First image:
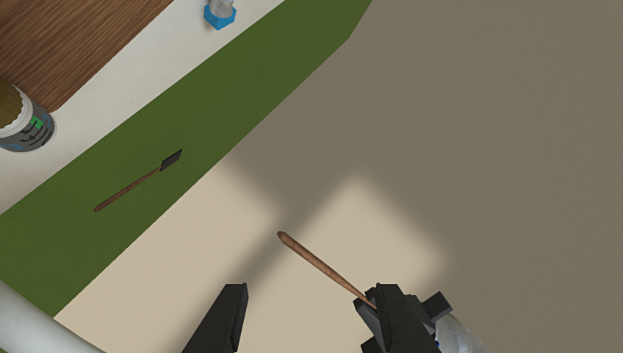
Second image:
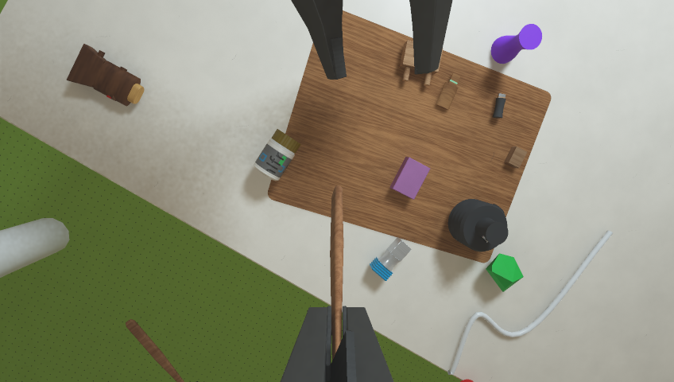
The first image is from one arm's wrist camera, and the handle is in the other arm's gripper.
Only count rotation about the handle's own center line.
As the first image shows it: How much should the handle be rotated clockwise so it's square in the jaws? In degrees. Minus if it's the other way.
15
